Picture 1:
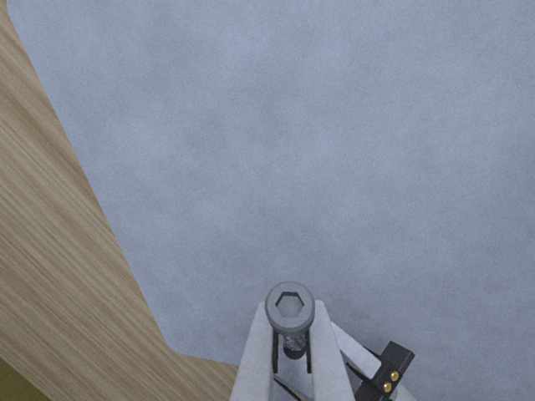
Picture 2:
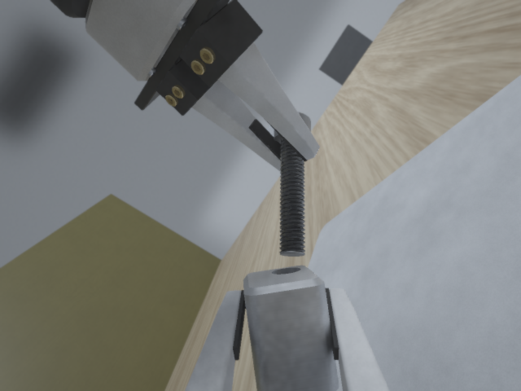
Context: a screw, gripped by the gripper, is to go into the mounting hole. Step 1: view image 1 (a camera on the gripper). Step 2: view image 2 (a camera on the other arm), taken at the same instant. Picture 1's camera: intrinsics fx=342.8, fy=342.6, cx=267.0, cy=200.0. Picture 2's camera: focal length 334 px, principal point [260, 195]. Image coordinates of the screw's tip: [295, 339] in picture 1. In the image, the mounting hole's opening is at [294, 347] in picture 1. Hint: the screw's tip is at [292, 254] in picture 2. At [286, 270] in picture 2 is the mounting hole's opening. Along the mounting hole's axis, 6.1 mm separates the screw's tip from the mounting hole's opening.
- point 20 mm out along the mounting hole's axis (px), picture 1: [298, 353]
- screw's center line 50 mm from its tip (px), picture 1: [291, 316]
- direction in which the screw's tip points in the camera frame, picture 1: [0.10, 0.53, 0.84]
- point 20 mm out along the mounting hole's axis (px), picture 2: [279, 225]
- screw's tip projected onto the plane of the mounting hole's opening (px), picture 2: [294, 268]
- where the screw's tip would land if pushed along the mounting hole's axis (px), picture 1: [294, 337]

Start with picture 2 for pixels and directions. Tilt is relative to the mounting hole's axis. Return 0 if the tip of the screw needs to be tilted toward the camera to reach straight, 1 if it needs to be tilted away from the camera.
1

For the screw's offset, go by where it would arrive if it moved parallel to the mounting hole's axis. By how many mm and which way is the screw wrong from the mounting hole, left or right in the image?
4 mm right

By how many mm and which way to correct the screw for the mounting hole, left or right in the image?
4 mm left

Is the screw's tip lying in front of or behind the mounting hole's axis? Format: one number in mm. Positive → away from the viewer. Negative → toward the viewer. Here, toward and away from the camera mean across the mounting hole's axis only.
3

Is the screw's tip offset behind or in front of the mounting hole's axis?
behind
